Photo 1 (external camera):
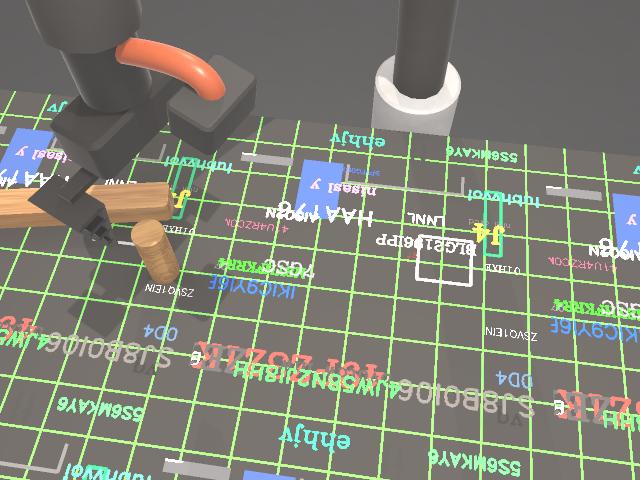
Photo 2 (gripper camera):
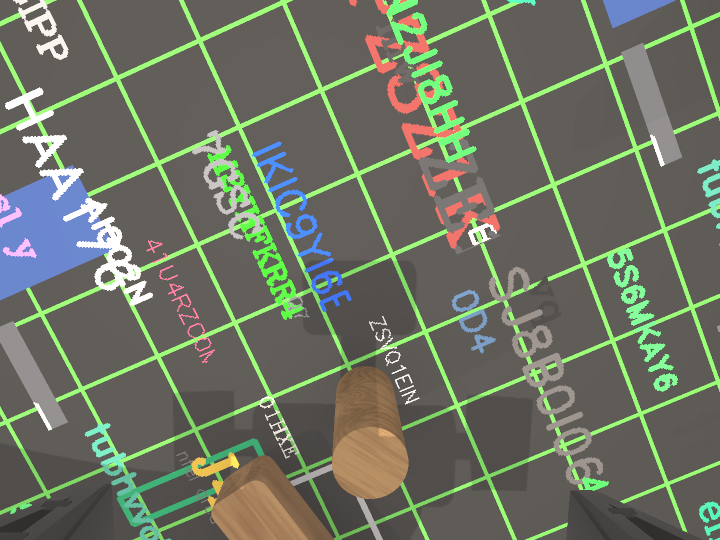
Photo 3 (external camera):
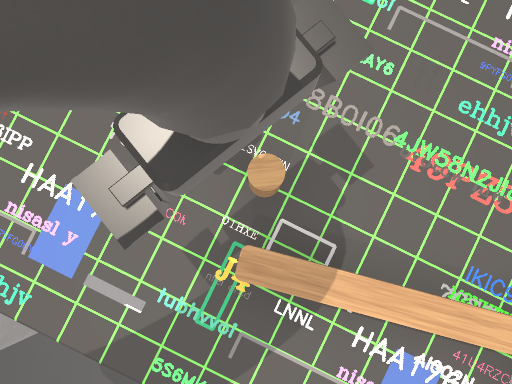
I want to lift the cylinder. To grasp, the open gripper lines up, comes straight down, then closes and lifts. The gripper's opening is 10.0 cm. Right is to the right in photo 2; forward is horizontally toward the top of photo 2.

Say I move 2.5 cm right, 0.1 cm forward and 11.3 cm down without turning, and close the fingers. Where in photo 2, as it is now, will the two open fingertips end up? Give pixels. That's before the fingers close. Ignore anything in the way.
(284, 357) and (526, 361)

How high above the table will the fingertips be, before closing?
2.8 cm

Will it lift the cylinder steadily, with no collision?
No
